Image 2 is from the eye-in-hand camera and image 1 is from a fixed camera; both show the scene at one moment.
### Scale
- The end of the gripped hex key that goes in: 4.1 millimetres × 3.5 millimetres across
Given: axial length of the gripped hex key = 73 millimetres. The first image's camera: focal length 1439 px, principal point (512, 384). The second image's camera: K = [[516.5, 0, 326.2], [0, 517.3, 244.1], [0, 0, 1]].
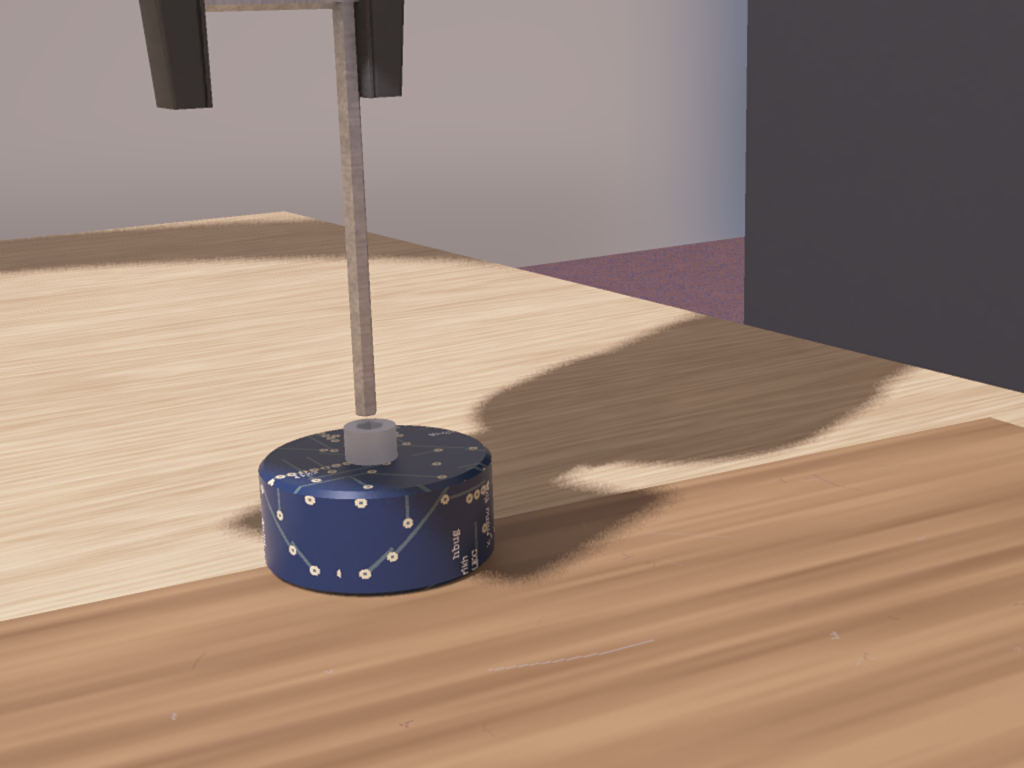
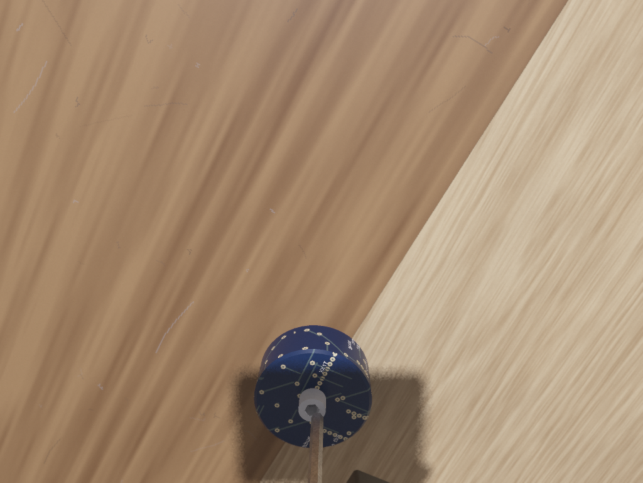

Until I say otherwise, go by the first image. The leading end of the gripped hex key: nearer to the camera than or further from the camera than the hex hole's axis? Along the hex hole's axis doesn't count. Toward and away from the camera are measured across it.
Further
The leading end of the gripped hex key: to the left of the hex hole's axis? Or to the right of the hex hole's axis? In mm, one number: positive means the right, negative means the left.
-0.5
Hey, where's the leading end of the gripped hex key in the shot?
(366, 413)
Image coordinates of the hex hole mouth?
(369, 425)
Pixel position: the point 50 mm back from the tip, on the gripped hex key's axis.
(350, 127)
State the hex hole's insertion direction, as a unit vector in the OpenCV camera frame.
[0.03, 0.97, 0.25]
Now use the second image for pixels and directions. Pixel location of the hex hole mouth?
(312, 410)
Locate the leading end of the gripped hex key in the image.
(317, 416)
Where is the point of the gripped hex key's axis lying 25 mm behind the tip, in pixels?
(314, 473)
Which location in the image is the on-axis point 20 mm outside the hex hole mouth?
(309, 453)
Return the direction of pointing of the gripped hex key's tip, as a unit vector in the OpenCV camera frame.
[0.01, -0.34, 0.94]
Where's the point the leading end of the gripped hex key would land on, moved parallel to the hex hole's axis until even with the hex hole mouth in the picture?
(317, 413)
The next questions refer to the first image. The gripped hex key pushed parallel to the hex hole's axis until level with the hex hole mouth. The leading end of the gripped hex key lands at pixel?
(366, 422)
